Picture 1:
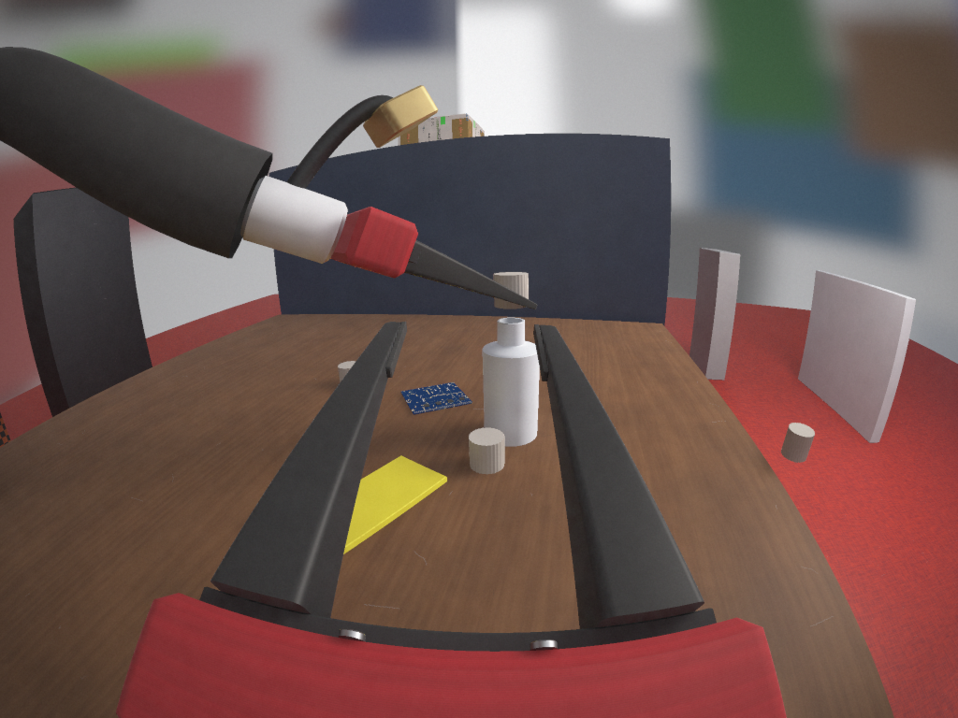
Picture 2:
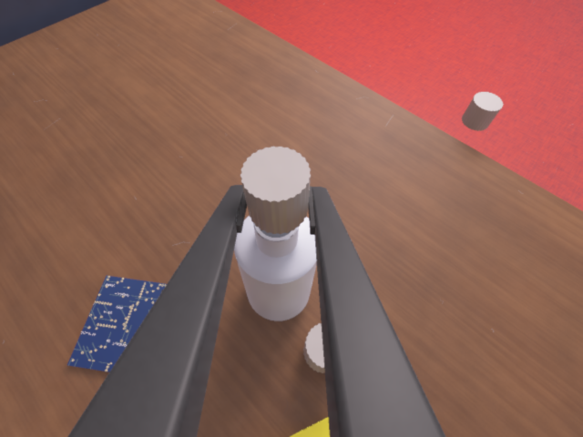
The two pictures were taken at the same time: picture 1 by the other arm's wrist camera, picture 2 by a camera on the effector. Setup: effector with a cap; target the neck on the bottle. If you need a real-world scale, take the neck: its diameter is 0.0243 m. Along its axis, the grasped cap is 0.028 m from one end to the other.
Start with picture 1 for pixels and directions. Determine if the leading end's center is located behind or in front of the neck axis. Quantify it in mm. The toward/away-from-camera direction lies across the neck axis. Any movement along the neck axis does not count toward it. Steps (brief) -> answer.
Picture 1: leading end at (511, 305), neck at (511, 320)
Picture 2: leading end at (278, 207), neck at (276, 221)
Let g be the gap along the axis, d the offset away from picture 1's camera, and s the offset to the right in picture 1
s ≈ 0.6 mm
In picture 1 it looks 12.6 mm out along the axis: 0.97 g + 0.24 d = 12.6
In picture 2 it looks 1.1 mm across the axis (right is positive): -0.79 d + 0.61 s = 1.1
Solving: g = 13.2 mm, d = -0.9 mm
=> in front, 0.9 mm
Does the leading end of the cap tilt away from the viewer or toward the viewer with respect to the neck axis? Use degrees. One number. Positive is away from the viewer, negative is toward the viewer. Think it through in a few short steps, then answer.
If it were straight, the cap would be seen about 78° from end-on
It's seen about 80° from end-on
Its top leans 80 - 78 = 2° away from the viewer, so its leading end points toward the viewer
=> -2
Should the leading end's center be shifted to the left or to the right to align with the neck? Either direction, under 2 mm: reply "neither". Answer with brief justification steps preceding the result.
Leading end at (511, 305), neck at (511, 320)
Gap along the axis ≈ 13.2 mm
Pushed straight on, it lands at (511, 320)
Its miss has a component of 0.7 px to the right
Scale that way ≈ 1.15 px/mm
Offset = 0.7 / 1.15 = 0.6 mm
=> neither
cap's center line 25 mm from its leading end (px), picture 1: (510, 276)
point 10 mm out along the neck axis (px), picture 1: (510, 309)
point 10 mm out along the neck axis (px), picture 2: (276, 211)
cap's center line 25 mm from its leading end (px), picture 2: (275, 176)
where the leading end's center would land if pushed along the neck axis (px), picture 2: (278, 221)
